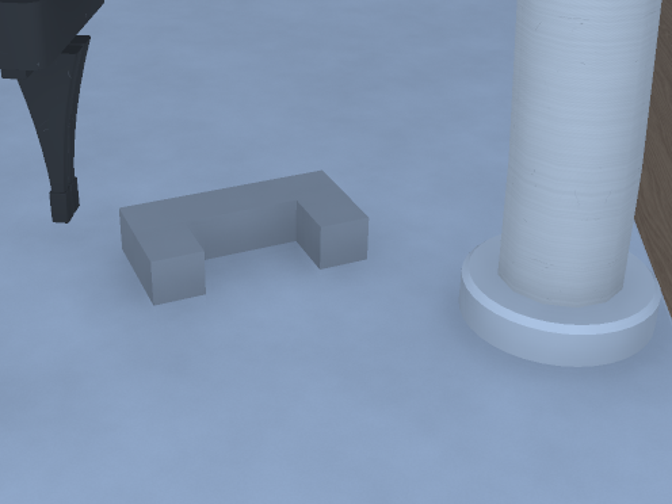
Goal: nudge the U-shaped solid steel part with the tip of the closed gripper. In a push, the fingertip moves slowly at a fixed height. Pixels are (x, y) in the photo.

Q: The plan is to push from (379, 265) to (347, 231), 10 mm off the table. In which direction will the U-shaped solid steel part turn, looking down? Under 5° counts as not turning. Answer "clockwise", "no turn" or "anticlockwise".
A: anticlockwise
